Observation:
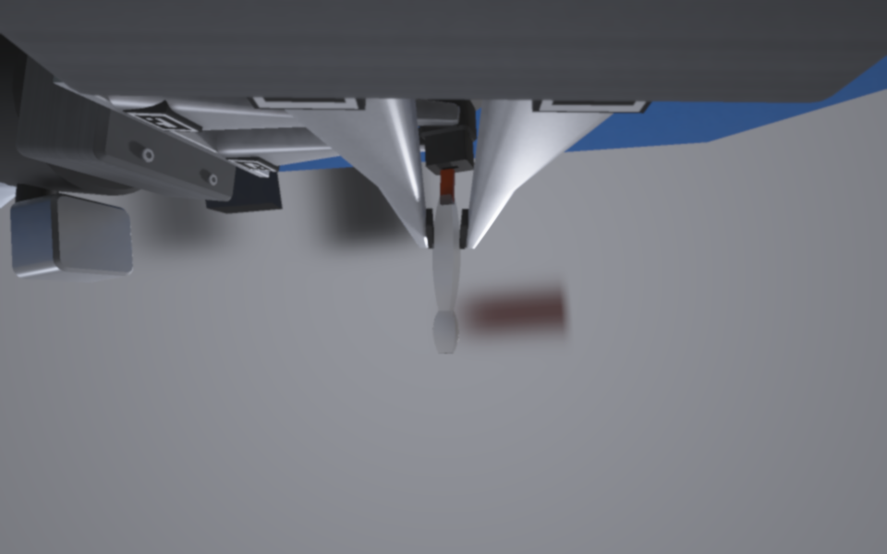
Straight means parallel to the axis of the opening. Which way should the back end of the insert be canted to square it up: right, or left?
It should be canted right.

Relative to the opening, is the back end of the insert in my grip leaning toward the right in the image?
No

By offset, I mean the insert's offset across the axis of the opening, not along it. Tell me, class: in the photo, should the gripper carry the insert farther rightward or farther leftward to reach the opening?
It should carry it farther rightward.

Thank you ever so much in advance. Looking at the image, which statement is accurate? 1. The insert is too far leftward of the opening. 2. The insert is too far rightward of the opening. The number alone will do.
1
